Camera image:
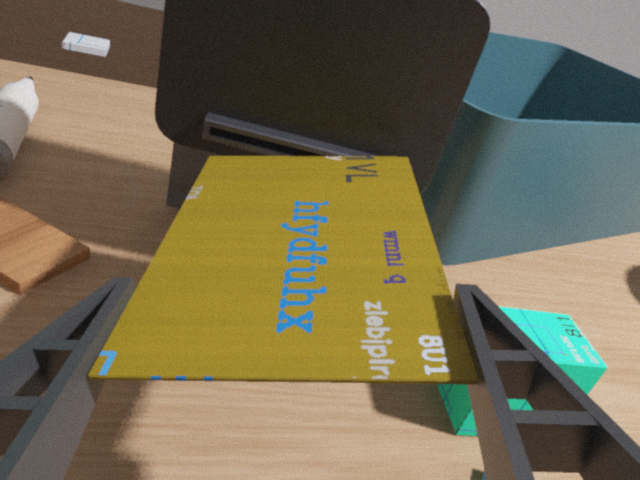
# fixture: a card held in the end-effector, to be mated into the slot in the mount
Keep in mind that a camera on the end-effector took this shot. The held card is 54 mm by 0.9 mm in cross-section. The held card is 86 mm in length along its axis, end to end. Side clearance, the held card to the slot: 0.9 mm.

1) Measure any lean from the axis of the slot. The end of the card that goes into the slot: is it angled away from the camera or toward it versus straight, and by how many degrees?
Away from the camera, 2°
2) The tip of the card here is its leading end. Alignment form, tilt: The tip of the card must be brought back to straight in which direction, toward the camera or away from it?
The tip must be brought back 2° toward the camera.
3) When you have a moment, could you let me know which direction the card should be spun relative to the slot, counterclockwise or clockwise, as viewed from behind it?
Clockwise
